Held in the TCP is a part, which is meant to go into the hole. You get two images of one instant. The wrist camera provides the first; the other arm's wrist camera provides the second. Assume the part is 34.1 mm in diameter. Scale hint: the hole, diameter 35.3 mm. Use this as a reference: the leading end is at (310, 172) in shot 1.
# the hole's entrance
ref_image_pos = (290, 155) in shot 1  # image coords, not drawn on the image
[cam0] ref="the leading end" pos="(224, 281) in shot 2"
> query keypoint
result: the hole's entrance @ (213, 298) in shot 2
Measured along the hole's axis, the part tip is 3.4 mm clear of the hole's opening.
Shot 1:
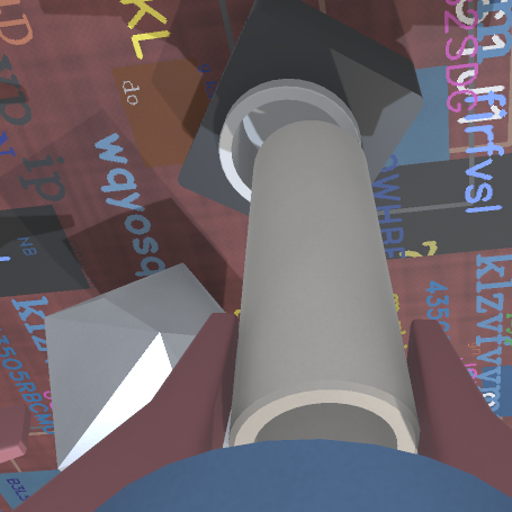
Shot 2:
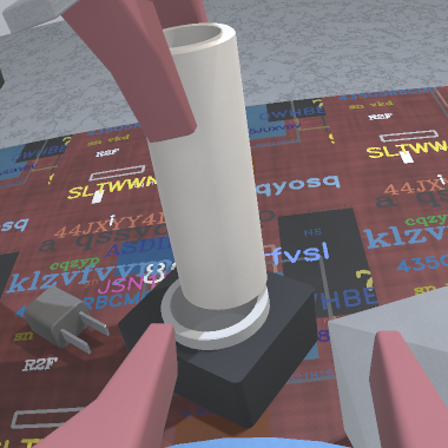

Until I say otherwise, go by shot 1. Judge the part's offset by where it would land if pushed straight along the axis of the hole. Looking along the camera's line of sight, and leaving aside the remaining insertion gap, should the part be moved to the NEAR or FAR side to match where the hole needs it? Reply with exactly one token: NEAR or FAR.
NEAR
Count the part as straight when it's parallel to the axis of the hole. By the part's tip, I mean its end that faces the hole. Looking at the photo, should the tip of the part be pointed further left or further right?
It should be pointed further right.
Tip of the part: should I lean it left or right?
Right.
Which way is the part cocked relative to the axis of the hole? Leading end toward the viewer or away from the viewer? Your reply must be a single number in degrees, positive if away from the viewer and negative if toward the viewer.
0
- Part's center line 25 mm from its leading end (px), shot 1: (313, 219)
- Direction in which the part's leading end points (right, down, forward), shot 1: [-0.04, -0.60, 0.80]
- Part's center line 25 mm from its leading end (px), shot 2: (214, 228)
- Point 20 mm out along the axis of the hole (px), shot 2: (203, 260)
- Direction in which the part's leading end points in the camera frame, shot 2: [0.10, 0.79, 0.61]
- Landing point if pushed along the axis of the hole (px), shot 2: (225, 287)
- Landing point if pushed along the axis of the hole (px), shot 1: (311, 167)
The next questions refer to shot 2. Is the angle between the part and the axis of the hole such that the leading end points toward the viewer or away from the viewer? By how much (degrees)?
3° toward
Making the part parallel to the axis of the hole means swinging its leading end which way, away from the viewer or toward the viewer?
Away
